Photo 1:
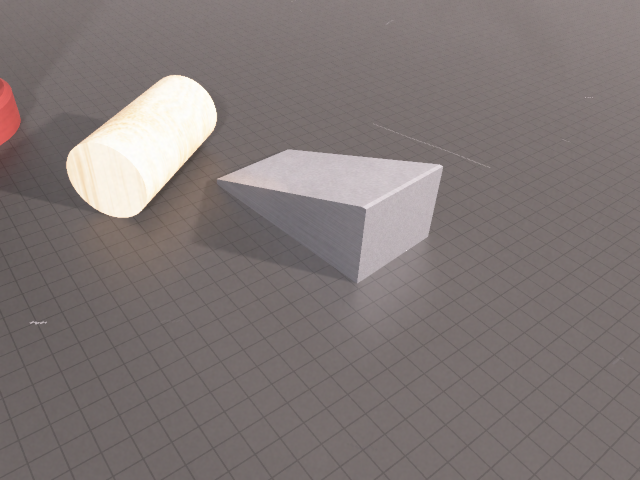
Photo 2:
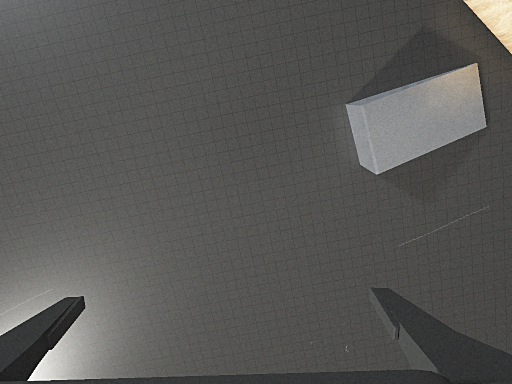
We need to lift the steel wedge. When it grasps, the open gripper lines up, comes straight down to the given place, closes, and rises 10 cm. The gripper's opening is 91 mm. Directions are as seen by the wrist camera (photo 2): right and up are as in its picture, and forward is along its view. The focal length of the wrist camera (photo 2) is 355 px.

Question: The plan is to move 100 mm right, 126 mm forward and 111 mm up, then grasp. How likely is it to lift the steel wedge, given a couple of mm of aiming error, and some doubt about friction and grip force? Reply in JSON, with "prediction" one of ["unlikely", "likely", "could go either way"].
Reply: {"prediction": "unlikely"}

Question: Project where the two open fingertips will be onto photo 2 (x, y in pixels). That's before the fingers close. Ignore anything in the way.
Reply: [322, 78] and [457, 74]

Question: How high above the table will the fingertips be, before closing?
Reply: 22 mm

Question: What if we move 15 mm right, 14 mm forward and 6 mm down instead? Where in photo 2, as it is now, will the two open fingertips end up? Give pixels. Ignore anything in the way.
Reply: [146, 307] and [400, 299]

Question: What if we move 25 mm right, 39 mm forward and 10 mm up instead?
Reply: [187, 251] and [398, 244]

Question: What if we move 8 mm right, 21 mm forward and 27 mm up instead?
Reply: [131, 214] and [371, 207]

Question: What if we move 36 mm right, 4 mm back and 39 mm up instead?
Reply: [194, 178] and [490, 170]

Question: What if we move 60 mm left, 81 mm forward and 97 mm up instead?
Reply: [46, 78] and [212, 74]

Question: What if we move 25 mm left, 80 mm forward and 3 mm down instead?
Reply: [110, 262] and [277, 257]

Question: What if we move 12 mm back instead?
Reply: [64, 316] and [383, 306]
